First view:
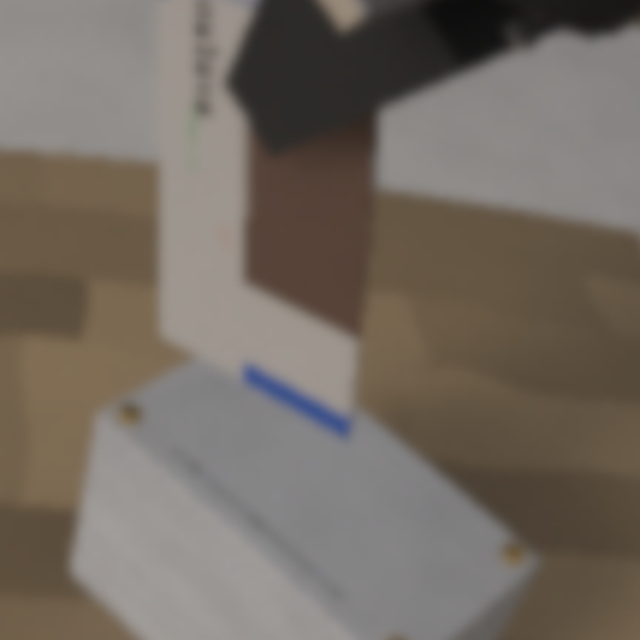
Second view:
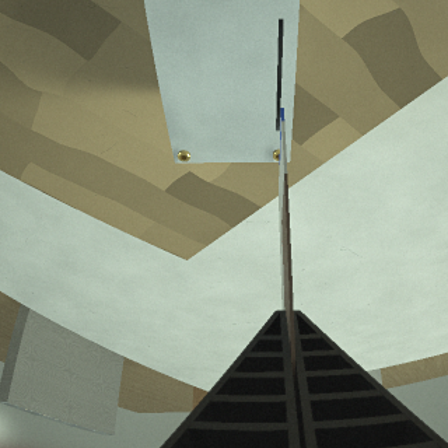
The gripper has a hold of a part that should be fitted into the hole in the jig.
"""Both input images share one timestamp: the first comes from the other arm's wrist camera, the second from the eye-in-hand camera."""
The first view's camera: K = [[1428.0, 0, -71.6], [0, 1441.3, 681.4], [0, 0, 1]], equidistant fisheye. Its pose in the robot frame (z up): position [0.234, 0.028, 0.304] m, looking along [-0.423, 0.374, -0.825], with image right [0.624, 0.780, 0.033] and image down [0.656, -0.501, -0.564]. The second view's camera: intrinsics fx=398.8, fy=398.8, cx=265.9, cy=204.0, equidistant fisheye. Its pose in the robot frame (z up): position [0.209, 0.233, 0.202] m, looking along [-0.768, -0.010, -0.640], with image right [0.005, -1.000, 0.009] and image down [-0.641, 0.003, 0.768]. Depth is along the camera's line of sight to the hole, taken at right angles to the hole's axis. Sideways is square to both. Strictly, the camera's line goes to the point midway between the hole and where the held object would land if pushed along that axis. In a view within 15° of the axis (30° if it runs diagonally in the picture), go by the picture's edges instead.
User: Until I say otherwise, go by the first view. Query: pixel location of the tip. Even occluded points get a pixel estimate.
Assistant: (250, 384)

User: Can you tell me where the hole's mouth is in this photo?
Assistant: (256, 521)

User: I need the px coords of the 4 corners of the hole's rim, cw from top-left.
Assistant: (173, 453), (178, 450), (343, 595), (338, 598)

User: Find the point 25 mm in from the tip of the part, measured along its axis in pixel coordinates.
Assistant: (255, 285)

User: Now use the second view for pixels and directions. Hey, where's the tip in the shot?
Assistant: (280, 157)

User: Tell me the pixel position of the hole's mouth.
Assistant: (279, 79)

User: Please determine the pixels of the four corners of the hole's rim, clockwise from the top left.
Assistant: (278, 20), (283, 20), (279, 129), (275, 129)

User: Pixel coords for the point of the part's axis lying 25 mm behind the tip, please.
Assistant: (283, 218)

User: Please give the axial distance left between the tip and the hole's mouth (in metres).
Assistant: 0.0342 m

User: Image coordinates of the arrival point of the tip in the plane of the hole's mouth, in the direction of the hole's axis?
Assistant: (277, 102)

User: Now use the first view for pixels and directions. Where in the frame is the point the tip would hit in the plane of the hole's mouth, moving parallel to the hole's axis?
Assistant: (221, 489)

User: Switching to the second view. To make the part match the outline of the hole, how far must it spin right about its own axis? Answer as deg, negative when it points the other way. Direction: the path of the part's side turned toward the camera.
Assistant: 1

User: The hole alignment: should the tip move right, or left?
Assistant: Right

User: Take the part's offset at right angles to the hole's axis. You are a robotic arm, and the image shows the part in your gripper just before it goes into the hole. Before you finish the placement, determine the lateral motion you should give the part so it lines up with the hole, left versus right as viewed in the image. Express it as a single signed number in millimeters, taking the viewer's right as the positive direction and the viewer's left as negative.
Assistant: +1.2 mm

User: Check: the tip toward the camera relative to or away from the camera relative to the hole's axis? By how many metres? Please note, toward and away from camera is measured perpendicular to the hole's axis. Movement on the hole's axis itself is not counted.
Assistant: Away, 0.0118 m

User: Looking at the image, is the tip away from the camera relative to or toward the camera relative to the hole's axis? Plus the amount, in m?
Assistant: Away, 0.0118 m

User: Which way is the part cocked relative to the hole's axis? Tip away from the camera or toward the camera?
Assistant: Toward

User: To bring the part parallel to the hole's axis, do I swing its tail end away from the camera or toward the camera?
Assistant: Toward

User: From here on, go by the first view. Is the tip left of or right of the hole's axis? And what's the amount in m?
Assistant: Left, 0.0100 m
